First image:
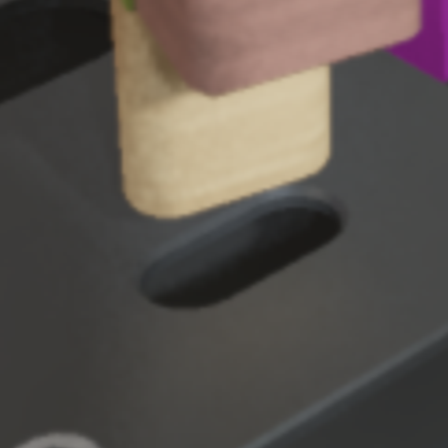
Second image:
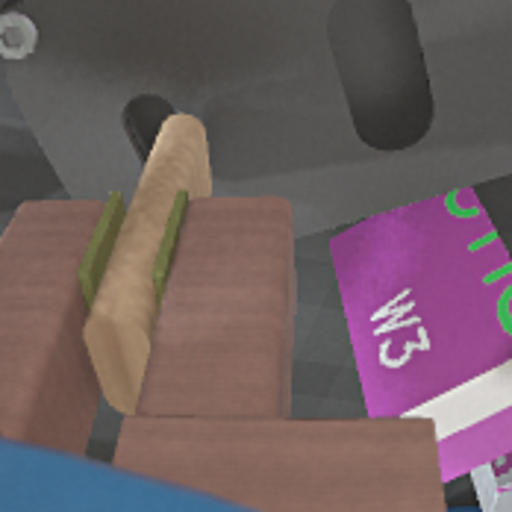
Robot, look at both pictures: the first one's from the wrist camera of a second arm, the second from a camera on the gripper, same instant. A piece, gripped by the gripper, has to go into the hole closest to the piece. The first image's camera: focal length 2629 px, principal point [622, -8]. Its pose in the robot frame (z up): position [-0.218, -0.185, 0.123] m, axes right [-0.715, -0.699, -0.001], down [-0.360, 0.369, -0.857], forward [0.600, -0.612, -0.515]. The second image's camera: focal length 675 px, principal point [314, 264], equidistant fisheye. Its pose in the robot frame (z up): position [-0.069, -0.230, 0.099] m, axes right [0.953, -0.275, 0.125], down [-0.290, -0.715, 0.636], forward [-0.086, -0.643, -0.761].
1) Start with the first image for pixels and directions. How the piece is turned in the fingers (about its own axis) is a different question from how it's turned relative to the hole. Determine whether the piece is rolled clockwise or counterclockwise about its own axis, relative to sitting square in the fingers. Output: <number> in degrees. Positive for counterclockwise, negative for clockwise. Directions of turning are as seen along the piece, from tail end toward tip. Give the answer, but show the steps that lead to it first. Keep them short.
Across its tip, its midline runs from [129, 198] to [323, 138]
Square in the fingers, that would run from [129, 198] to [323, 138]
So it's rolled about 0°
So: 0
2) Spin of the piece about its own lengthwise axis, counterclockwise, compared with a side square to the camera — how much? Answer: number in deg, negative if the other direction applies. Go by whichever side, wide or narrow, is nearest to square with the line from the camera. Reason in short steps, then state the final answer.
Across its tip, its midline runs from [129, 198] to [323, 138]
Square to the camera, that would run from [121, 172] to [333, 163]
So it's rolled about 22° counterclockwise
So: 22
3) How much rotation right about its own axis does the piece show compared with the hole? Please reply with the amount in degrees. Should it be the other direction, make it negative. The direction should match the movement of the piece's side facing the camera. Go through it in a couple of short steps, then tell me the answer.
Across its tip, its midline runs from [129, 198] to [323, 138]
Matched to the hole, that would run from [143, 215] to [308, 122]
So it's rolled about 15° left
So: -15
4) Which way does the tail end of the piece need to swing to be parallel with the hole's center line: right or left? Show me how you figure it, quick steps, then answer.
Tip at [228, 167]
10 mm back along its center line: [224, 59]
If it were straight, that would be at [216, 49]
The difference has a component of 6.3 px right
At about 14.61 px/mm, that's 6.3 / 14.61 = 0.4 mm
Its tail end leans asin(0.4 / 10) = 2° that way, so its tip points left
So: left
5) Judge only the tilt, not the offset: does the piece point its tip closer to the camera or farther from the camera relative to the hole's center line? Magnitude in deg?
7 deg farther
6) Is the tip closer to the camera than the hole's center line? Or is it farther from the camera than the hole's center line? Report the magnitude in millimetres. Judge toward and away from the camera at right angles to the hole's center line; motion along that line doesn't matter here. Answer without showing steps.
3.8 mm farther
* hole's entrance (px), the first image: [242, 245]
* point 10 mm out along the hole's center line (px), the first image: [231, 128]
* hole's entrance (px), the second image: [162, 144]
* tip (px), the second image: [186, 160]
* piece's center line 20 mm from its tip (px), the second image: [159, 248]
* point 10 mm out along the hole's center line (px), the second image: [157, 180]
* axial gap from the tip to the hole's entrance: 4.2 mm
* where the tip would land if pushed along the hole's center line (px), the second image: [187, 146]
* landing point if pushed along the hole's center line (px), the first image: [232, 215]
